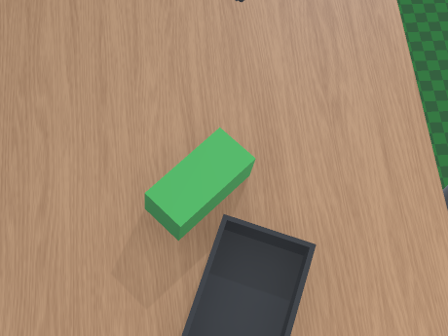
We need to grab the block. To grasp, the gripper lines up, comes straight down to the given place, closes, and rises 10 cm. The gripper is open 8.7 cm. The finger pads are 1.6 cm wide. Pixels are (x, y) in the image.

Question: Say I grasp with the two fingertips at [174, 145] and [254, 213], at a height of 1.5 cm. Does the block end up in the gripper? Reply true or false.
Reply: true
